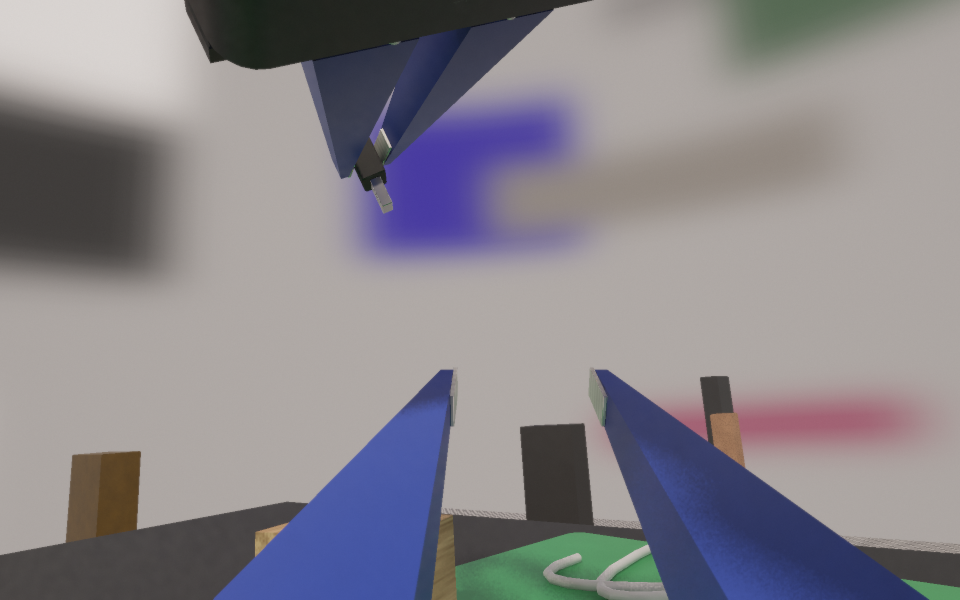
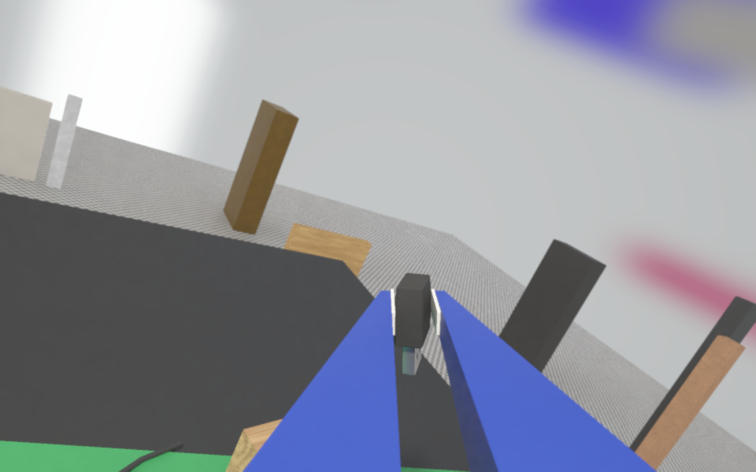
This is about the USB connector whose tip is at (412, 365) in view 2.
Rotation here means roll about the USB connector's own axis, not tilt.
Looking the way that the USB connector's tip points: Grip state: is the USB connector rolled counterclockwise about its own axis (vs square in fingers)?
no
